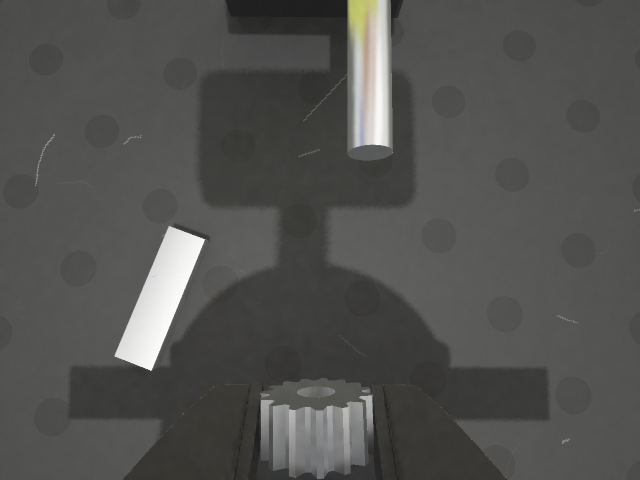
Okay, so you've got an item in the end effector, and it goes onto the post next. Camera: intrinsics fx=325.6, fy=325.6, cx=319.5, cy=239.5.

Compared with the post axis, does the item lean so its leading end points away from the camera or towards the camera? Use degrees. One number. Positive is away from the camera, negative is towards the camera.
5

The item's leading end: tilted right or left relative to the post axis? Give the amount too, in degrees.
left, 2°

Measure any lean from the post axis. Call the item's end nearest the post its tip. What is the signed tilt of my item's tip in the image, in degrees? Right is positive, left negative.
-2°

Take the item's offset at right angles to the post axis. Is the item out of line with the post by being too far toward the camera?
No

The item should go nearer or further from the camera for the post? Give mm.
Nearer, 16 mm.

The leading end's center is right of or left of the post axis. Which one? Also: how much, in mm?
left, 9 mm

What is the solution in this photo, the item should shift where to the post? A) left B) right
B

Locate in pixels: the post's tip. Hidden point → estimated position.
(370, 153)

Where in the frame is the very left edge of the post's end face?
(347, 153)

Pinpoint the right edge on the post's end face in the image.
(392, 152)

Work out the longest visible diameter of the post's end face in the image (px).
45 px

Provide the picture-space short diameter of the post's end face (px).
16 px

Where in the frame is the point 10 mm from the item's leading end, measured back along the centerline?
(317, 447)

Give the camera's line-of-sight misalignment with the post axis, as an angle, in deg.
70°

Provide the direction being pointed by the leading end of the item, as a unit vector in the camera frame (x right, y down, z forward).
[-0.02, -0.98, 0.18]

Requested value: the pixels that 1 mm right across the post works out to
6.4

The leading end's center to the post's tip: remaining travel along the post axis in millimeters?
43 mm

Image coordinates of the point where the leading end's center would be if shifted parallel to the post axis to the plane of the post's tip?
(317, 181)

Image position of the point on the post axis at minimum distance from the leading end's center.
(372, 435)
